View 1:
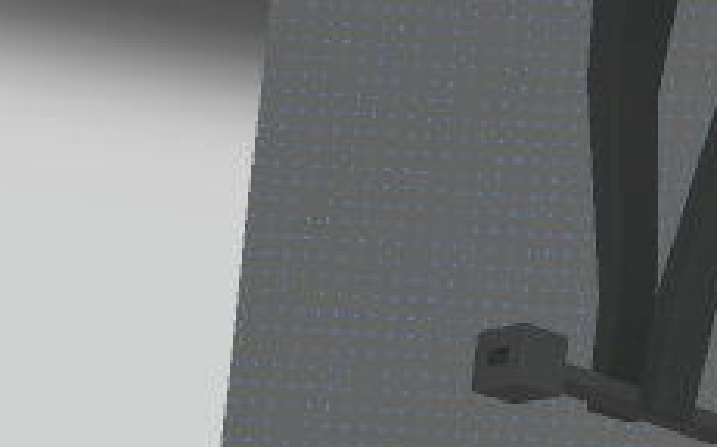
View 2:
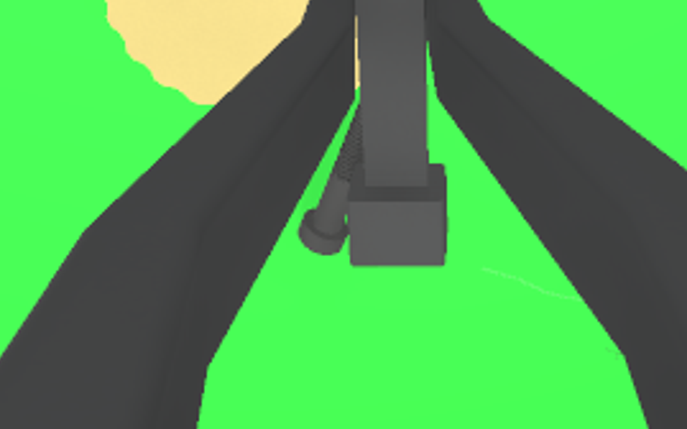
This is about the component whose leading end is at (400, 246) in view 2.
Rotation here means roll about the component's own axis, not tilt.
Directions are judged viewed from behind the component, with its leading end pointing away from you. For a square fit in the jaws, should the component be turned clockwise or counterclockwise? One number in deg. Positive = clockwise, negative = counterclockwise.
-6
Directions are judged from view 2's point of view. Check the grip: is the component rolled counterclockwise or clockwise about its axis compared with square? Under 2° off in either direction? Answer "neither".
clockwise
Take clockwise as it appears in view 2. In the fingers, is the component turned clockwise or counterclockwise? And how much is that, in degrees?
clockwise, 6°
